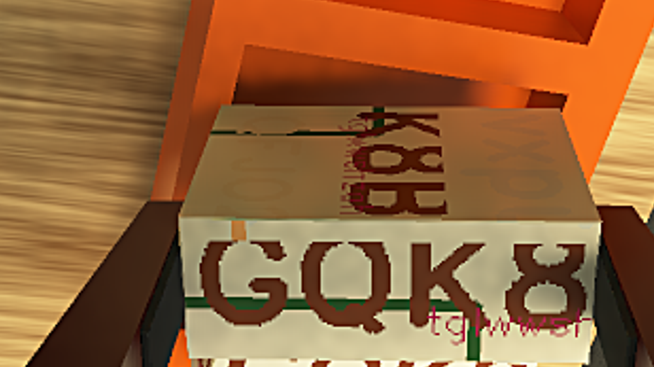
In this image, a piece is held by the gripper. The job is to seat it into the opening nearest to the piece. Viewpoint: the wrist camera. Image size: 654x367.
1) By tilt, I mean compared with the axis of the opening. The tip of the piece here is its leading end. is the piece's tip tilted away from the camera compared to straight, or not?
yes

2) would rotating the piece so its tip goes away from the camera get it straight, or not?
no

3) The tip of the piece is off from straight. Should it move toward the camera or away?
toward

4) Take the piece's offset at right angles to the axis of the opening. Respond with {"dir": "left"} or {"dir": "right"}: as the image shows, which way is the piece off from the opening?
{"dir": "left"}

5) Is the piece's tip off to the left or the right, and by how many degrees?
The right, 9°

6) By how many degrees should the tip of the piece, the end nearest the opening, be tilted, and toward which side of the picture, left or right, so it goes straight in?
9° to the left

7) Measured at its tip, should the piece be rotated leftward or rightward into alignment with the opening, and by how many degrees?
Leftward, 9°

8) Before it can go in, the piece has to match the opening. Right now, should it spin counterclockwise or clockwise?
clockwise
